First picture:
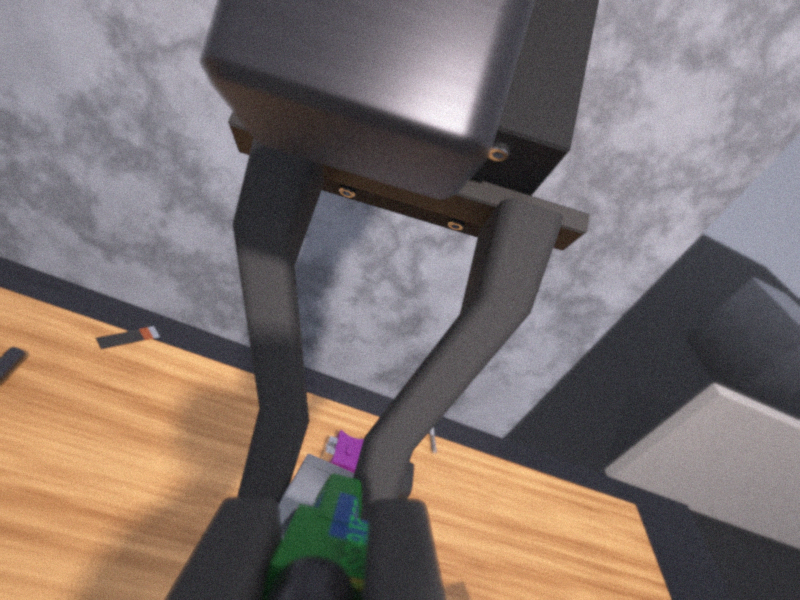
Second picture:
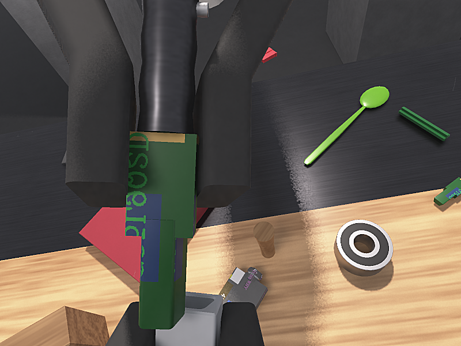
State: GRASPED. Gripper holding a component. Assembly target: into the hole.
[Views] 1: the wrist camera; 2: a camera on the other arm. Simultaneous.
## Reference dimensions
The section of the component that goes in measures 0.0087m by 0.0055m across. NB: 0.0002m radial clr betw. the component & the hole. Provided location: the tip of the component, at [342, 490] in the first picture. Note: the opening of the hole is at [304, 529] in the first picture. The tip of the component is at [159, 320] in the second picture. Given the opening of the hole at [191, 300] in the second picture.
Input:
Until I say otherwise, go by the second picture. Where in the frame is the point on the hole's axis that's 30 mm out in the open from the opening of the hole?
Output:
[198, 160]
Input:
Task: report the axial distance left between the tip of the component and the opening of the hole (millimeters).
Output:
0.2 mm
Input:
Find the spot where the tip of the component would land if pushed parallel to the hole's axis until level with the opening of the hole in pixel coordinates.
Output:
[158, 322]
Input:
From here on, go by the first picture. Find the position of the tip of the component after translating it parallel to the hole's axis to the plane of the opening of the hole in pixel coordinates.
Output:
[342, 489]
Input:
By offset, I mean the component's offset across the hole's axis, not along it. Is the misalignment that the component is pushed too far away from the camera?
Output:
No
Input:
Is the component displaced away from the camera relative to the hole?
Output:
No
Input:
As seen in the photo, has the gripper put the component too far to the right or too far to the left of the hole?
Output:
It has put it too far to the right.
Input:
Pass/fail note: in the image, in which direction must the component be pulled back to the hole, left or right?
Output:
Left
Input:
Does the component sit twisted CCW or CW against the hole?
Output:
It sits twisted 9° CCW.
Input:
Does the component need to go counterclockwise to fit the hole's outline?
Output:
No
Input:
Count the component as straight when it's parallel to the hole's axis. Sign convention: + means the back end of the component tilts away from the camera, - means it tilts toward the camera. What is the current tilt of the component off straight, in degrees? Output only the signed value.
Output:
-2
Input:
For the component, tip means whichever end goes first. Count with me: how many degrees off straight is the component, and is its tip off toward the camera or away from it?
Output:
2 degrees, away from the camera.
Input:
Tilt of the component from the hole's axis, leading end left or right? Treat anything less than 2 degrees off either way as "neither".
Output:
neither
